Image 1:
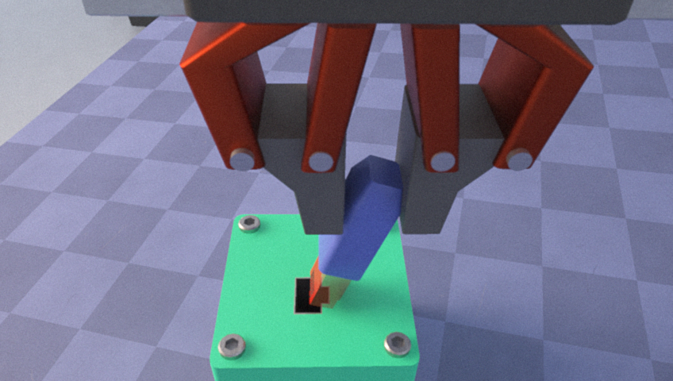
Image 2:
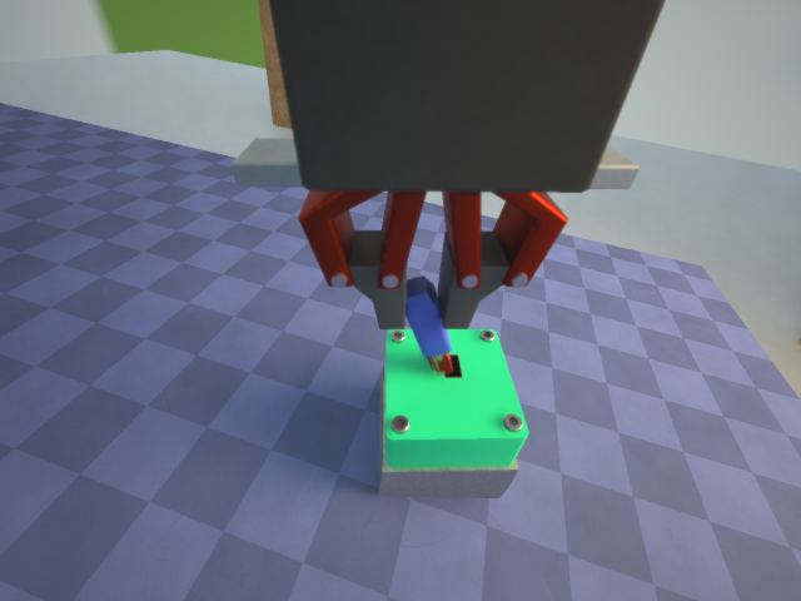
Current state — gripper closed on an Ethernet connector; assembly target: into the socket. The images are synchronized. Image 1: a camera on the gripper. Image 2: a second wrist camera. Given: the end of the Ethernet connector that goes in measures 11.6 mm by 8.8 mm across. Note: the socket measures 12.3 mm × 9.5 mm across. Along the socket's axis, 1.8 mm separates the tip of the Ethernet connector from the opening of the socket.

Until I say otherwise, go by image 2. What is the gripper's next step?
Tilt the Ethernet connector's rear end 18.1 deg right and 4.9 deg to the far side, pivoting on its tip. Shift the Ethernet connector 3 mm right and 1 mm to the far side. Then slide it straight in.
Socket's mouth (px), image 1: (308, 295)
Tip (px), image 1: (320, 290)
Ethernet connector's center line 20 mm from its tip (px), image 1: (345, 245)
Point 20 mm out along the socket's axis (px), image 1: (306, 247)
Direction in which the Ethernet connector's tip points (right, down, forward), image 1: [-0.34, 0.71, 0.62]
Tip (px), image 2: (444, 364)
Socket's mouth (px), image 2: (451, 366)
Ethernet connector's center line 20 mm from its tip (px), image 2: (433, 334)
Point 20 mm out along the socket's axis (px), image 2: (457, 335)
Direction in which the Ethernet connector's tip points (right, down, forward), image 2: [0.30, 0.71, 0.63]
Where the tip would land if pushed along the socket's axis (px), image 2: (443, 366)
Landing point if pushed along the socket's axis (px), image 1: (320, 294)
